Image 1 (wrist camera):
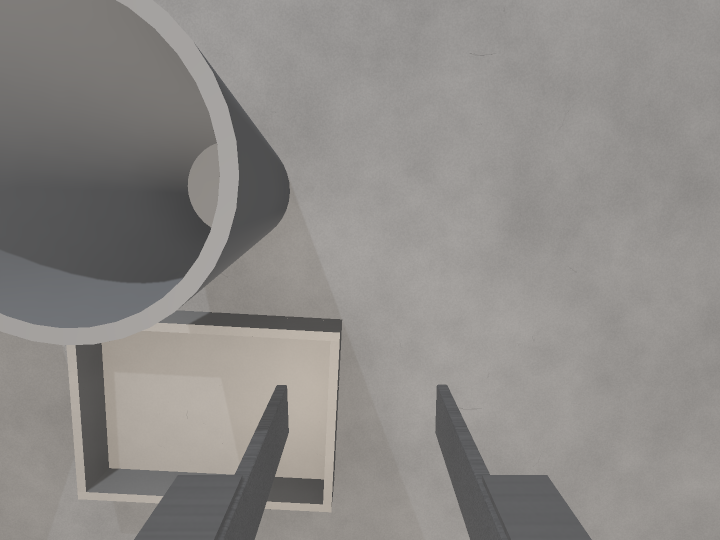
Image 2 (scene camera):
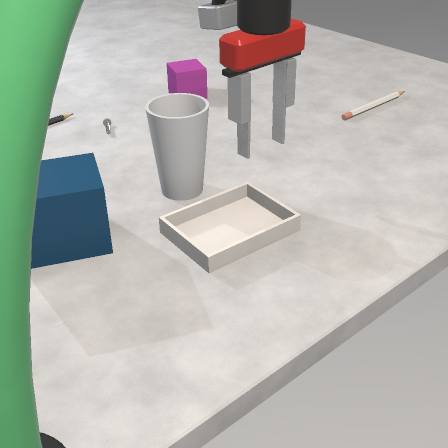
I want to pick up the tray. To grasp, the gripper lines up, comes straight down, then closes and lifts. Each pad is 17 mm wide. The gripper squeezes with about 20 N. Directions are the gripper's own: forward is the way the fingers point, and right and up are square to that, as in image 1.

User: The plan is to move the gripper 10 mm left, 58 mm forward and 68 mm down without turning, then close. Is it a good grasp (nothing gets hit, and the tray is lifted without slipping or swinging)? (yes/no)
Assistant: no

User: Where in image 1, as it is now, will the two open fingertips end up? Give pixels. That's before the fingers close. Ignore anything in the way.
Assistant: [294, 472] and [388, 472]

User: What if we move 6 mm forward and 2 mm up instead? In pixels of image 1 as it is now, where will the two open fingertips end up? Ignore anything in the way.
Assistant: [291, 392] and [432, 392]

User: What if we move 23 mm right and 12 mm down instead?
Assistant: [358, 443] and [503, 443]
